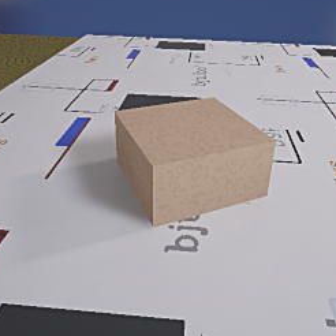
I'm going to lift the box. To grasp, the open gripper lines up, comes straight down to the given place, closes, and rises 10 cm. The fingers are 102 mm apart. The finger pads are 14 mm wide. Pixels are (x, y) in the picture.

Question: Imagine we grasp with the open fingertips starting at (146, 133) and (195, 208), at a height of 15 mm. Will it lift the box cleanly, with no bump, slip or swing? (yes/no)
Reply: yes
